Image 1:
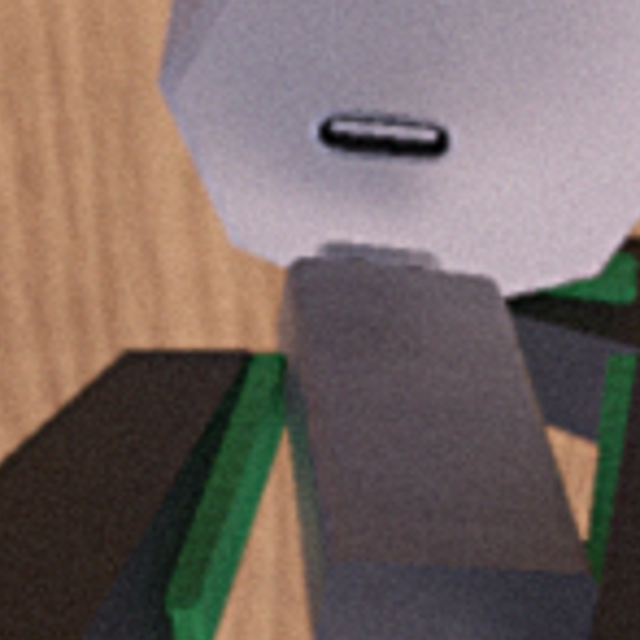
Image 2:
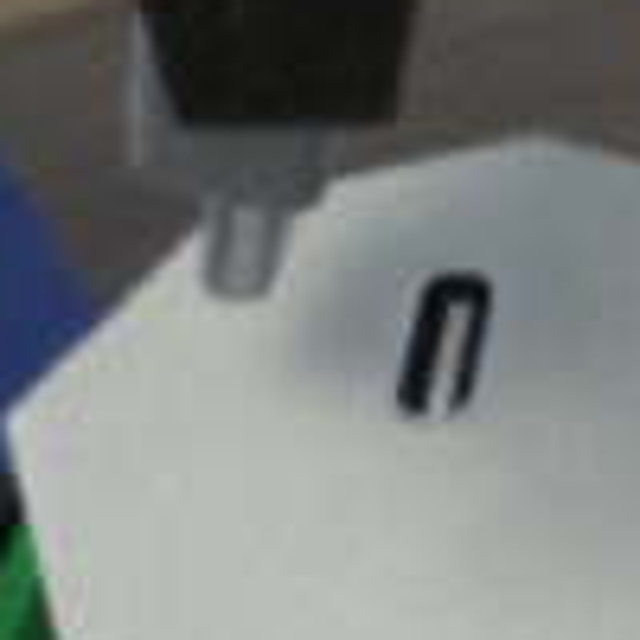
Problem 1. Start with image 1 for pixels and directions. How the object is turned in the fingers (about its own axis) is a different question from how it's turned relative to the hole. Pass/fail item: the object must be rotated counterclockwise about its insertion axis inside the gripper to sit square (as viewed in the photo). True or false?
True
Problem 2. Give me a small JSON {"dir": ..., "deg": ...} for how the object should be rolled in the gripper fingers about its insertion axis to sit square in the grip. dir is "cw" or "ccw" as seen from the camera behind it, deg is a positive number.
{"dir": "ccw", "deg": 13.2}
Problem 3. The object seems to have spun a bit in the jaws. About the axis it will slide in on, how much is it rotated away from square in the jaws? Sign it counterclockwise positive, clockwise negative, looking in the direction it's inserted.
-13.2°
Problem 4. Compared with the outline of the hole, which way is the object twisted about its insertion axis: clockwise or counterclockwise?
It's twisted clockwise.
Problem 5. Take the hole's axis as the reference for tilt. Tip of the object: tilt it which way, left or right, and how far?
6.0° to the right
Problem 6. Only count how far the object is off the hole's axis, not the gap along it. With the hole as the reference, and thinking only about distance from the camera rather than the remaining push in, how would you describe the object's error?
Further from the camera than the target
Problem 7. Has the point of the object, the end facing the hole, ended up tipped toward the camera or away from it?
Away from it
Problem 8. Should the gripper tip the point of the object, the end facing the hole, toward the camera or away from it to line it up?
Toward the camera
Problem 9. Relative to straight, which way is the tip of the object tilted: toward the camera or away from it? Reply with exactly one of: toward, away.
away
